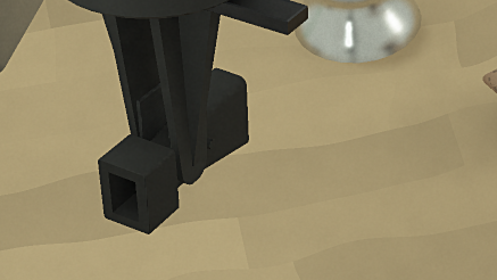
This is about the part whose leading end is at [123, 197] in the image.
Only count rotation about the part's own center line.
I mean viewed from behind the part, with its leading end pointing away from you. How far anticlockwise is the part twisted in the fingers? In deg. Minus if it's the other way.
1
